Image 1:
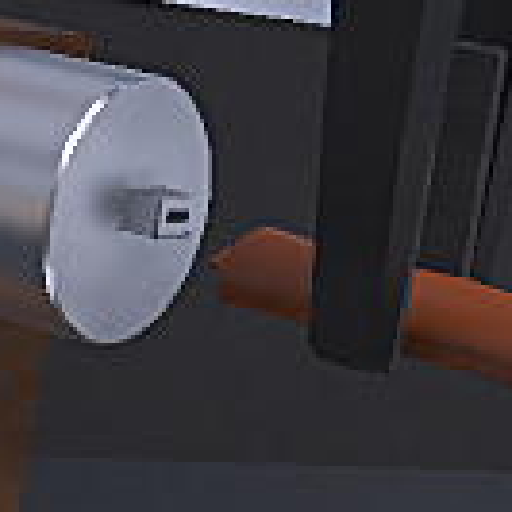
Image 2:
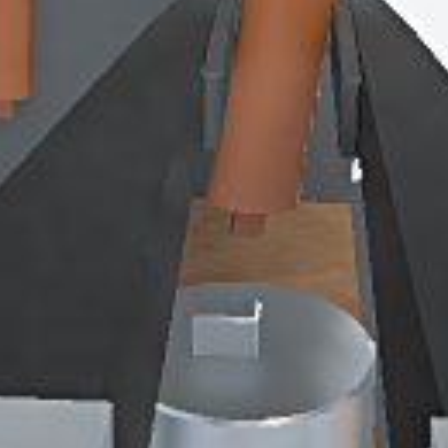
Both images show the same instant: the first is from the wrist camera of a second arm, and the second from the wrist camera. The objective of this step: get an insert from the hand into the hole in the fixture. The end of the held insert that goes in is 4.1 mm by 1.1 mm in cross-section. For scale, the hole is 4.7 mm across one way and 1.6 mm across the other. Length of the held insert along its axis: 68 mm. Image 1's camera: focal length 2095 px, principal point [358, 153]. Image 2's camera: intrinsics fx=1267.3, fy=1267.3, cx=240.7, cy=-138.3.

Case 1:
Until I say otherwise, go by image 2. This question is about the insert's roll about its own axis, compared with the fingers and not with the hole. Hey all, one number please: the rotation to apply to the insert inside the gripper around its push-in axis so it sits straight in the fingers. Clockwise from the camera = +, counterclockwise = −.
25°

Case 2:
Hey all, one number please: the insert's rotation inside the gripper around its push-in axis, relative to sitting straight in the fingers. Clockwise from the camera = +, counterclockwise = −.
-25°

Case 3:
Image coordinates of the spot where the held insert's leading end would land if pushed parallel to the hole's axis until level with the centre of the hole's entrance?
[243, 295]

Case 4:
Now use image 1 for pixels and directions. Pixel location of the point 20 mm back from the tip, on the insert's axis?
[353, 294]

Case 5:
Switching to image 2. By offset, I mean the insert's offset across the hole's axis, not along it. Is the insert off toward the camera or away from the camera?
away from the camera

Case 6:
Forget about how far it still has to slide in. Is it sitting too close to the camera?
No

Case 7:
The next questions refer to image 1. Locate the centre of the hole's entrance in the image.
[177, 216]

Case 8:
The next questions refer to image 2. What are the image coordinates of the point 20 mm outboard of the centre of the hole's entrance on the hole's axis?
[230, 151]

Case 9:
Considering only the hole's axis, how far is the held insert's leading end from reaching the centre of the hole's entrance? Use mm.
8.0 mm

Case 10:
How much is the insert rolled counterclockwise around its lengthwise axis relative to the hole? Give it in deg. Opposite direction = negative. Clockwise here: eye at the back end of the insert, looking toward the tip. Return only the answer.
25

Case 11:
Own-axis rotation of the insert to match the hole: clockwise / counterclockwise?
Clockwise

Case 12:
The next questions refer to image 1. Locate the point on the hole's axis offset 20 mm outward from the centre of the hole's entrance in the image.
[320, 252]

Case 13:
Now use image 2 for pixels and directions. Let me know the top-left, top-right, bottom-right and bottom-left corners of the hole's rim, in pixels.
[207, 303], [245, 305], [245, 311], [206, 309]

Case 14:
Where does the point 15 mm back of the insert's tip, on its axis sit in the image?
[266, 121]

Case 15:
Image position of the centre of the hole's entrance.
[226, 307]

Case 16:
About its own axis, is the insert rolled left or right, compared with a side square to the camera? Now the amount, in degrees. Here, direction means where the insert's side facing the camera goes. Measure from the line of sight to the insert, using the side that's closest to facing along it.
Unclear from this view: probably between 7 deg left and 41 deg right. I'd look again from closer, or from another side.

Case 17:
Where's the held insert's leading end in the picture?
[245, 235]

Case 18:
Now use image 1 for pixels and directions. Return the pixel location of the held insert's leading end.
[219, 257]

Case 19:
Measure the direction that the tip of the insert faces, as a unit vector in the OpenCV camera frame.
[-0.78, -0.18, 0.60]

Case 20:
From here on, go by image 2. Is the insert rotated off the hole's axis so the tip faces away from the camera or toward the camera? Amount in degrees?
1 deg away

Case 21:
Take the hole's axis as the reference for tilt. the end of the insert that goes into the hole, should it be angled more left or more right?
right

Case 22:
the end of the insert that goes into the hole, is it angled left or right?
left

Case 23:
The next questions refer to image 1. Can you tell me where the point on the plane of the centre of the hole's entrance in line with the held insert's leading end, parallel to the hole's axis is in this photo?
[163, 243]

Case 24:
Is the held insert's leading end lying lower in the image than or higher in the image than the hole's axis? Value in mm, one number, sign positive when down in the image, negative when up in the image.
3.4

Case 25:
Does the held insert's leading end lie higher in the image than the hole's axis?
No
